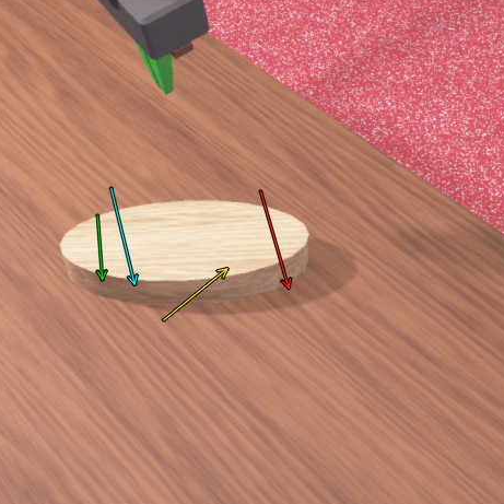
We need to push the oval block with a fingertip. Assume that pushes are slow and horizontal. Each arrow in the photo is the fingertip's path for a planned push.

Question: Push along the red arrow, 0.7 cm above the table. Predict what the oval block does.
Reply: It slides, and turns clockwise by about 30° (seen from above).
